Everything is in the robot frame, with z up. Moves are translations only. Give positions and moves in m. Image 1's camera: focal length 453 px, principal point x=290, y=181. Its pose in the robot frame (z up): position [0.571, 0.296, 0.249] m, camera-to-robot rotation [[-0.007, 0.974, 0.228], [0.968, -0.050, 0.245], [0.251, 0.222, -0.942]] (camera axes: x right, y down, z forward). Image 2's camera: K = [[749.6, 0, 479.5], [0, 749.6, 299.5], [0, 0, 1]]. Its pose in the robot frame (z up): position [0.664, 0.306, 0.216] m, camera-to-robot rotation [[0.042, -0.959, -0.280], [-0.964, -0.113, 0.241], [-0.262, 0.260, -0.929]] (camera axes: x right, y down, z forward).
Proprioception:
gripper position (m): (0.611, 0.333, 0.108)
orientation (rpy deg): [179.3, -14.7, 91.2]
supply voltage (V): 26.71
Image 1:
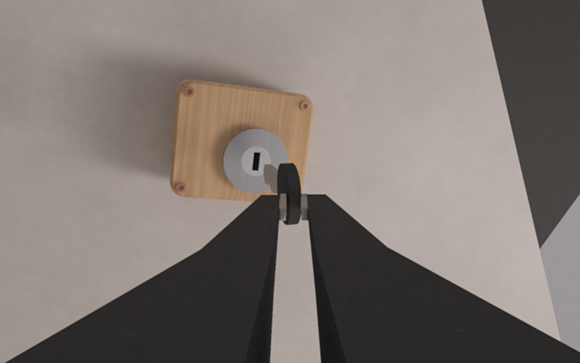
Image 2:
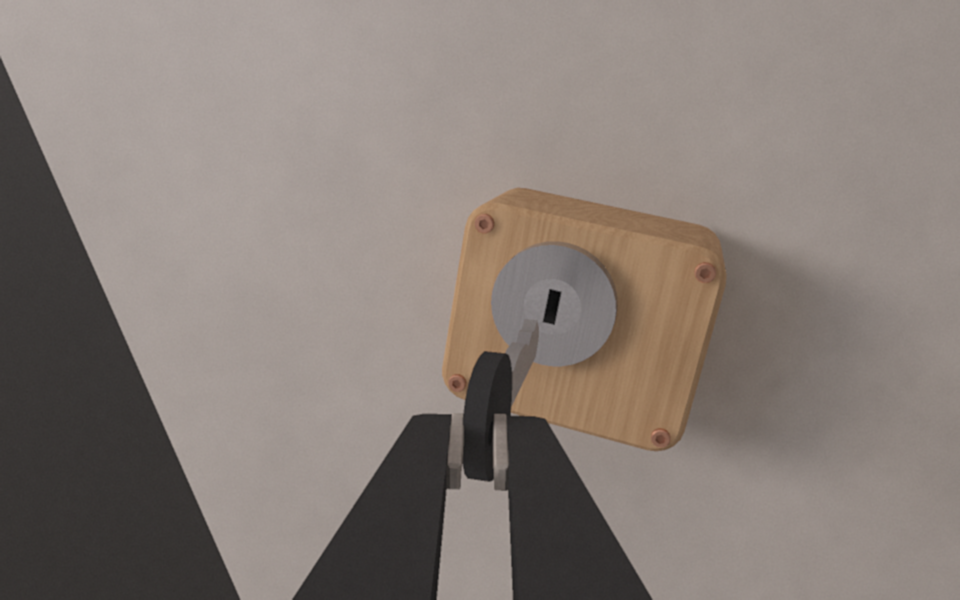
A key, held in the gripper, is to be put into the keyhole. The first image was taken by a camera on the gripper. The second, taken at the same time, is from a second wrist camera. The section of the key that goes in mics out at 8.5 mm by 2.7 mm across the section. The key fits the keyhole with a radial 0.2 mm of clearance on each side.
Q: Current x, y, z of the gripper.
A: (0.611, 0.333, 0.108)

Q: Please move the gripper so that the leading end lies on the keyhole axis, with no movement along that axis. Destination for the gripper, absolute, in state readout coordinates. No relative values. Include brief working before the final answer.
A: Now at (0.611, 0.333, 0.108)
Move by (-0.001, 0.000, 0.000)
x: 0.611 - 0.001 = 0.610
y: 0.333 + 0.000 = 0.333
z: 0.108 + 0.000 = 0.108
Final answer: (0.610, 0.333, 0.108)

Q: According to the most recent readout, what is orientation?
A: [179.3, -14.7, 91.2]

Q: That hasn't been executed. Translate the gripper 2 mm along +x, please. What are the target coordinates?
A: (0.613, 0.333, 0.108)
